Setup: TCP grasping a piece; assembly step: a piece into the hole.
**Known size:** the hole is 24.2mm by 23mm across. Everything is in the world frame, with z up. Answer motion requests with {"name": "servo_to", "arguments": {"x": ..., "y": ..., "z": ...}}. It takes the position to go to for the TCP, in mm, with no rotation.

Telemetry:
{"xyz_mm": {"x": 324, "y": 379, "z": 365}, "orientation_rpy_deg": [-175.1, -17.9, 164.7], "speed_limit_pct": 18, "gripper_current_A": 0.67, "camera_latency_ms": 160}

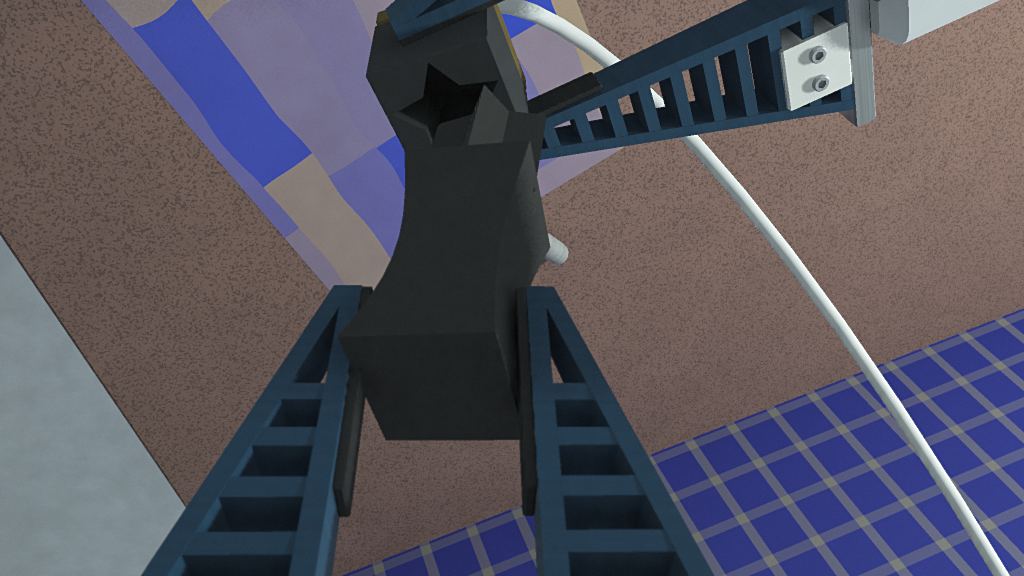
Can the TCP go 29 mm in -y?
{"name": "servo_to", "arguments": {"x": 324, "y": 350, "z": 365}}
